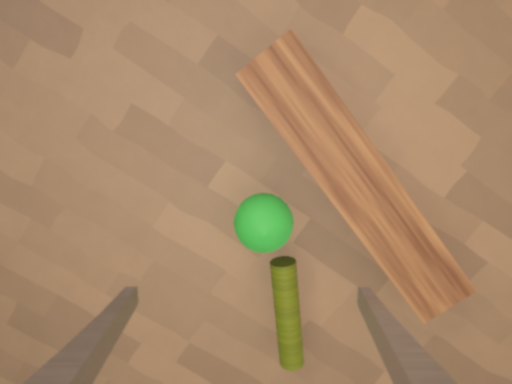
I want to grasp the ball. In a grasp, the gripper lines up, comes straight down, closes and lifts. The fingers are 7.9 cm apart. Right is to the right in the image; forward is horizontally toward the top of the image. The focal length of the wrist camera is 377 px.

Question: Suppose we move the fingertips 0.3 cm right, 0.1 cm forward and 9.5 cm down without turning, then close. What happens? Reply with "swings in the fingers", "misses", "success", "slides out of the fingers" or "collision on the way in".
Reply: misses
